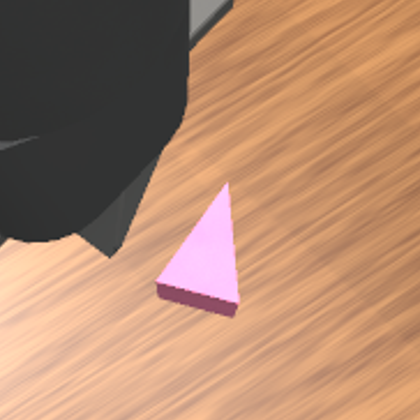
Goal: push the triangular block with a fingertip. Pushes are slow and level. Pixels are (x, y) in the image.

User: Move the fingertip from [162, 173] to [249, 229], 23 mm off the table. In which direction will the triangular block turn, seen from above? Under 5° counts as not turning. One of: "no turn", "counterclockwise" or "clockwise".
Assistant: clockwise
